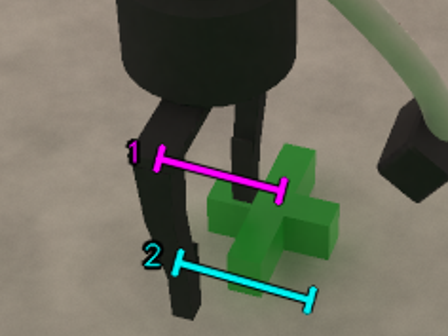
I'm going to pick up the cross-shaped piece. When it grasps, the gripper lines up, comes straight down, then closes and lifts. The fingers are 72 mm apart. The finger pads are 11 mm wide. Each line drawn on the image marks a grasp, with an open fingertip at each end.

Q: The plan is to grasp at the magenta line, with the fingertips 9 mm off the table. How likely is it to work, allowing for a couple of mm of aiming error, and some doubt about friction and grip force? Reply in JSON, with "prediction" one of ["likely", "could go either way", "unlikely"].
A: {"prediction": "unlikely"}
